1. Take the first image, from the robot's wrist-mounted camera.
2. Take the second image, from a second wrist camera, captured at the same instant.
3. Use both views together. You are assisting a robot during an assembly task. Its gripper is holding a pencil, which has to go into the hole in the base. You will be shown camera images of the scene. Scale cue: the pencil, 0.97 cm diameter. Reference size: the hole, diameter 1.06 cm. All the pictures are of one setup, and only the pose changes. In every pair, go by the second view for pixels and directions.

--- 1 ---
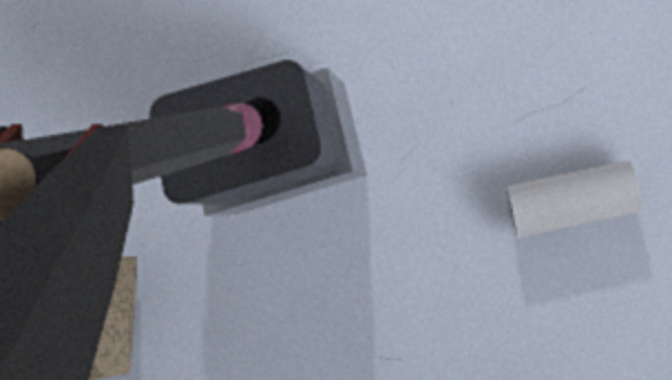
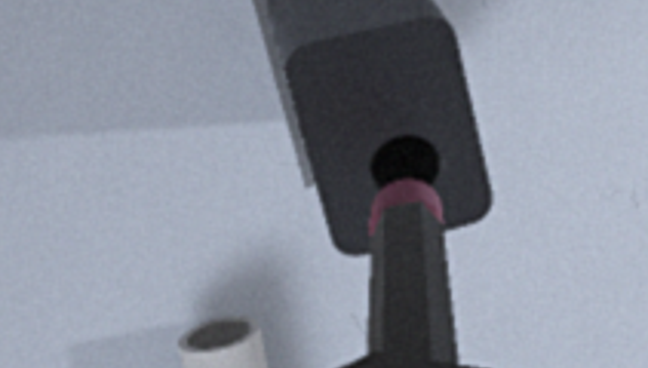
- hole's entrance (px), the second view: (406, 167)
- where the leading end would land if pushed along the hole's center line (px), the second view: (389, 168)

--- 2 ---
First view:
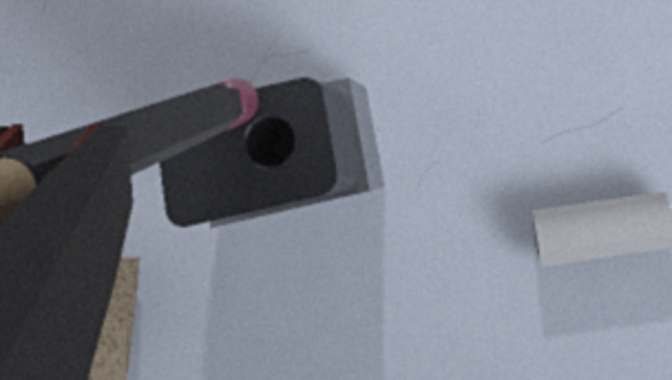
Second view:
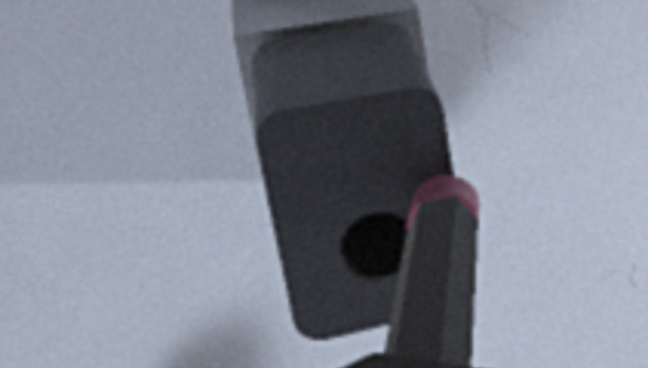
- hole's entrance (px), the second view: (379, 246)
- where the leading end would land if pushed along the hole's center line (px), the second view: (444, 200)

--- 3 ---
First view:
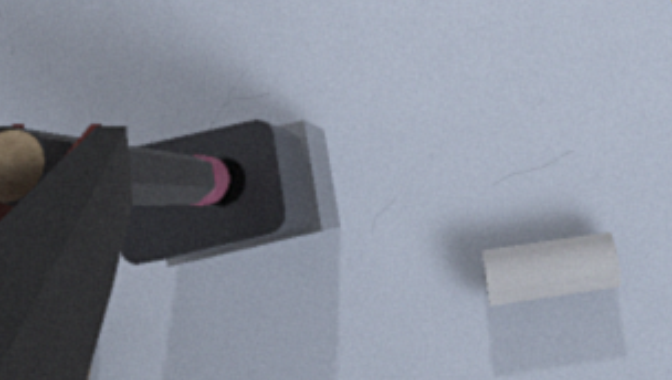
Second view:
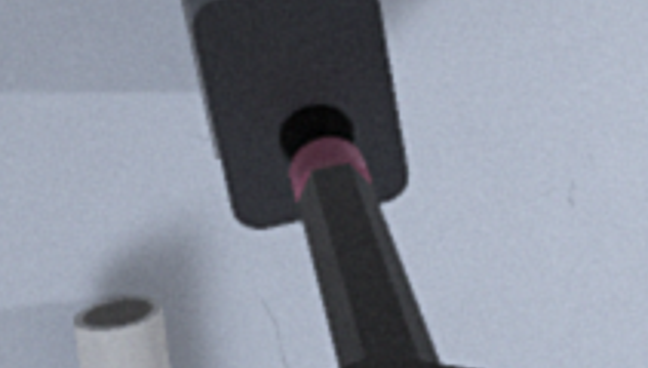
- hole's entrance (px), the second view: (317, 137)
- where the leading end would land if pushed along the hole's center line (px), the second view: (317, 137)
